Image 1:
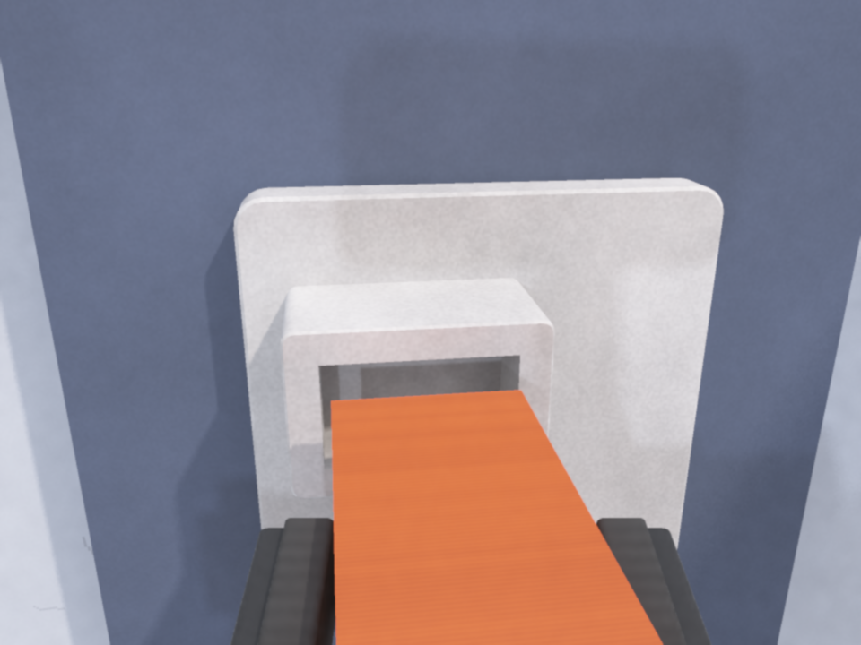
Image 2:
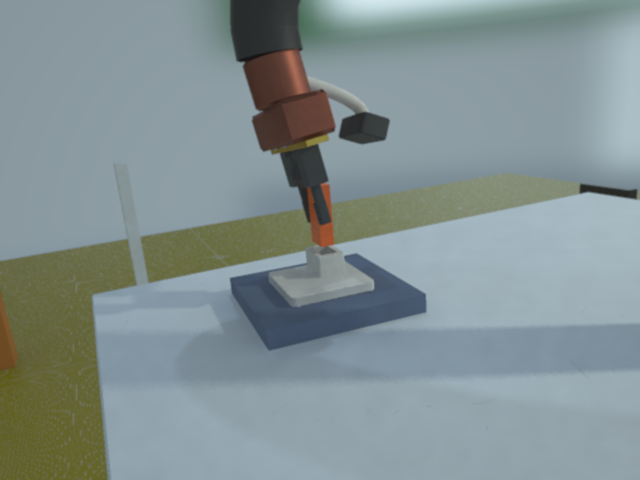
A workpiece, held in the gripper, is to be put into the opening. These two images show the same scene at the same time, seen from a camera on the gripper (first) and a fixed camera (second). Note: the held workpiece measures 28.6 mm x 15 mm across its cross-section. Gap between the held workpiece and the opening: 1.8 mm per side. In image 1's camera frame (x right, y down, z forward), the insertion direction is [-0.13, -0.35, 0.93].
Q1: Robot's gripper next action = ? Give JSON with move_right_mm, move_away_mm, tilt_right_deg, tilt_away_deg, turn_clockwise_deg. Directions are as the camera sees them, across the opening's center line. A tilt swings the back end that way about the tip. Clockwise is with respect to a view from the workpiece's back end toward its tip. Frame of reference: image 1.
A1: {"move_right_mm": 0.1, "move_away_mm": -0.4, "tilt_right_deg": 0, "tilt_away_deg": 0, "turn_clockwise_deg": 0}
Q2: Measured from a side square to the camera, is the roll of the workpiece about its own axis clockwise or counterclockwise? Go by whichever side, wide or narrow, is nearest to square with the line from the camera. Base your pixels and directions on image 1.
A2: Clockwise
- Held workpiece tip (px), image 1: (427, 439)
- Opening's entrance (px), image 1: (421, 412)
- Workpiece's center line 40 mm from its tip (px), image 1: (476, 627)
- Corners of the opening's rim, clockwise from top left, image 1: (318, 365), (520, 355), (515, 455), (324, 468)
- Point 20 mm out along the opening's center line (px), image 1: (438, 478)
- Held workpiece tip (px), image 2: (323, 243)
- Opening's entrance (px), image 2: (324, 250)
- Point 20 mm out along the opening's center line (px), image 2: (322, 232)
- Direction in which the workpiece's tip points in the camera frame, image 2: [0.08, 0.96, 0.27]
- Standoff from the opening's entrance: 8.0 mm
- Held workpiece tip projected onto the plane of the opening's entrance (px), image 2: (323, 250)
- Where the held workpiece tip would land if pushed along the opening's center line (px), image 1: (421, 415)
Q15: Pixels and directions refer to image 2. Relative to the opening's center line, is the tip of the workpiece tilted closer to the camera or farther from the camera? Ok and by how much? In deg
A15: 0 degrees
